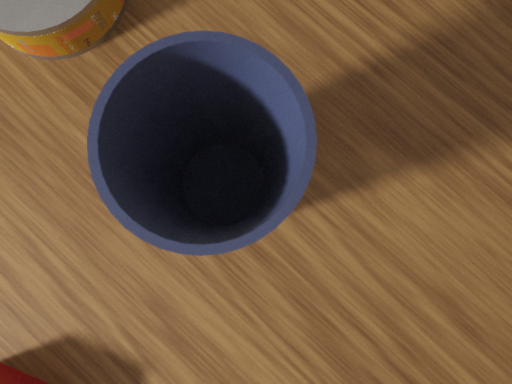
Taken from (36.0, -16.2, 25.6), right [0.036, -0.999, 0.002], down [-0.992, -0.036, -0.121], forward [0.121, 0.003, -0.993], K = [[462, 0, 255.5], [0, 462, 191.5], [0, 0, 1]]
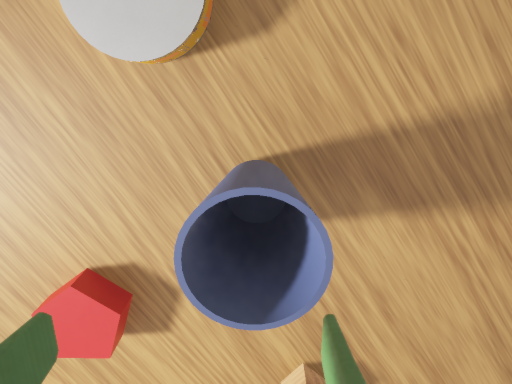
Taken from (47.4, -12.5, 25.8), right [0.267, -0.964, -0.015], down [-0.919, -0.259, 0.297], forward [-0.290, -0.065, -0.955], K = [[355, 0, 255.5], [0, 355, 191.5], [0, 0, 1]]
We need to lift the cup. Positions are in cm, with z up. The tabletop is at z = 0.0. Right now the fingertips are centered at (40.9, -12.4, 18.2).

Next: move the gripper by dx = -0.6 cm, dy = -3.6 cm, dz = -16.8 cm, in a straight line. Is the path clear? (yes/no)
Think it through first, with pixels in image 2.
Path of the gripper's tip: (188, 334) to (280, 194)
Height above the table: 18.2 cm to 1.4 cm
After 7.5 cm, a finger hits the cup at (327, 234).
Answer: no

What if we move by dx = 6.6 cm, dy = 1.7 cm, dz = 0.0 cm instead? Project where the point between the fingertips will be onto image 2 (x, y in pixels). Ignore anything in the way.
(175, 52)

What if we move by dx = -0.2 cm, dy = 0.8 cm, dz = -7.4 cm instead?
(201, 224)
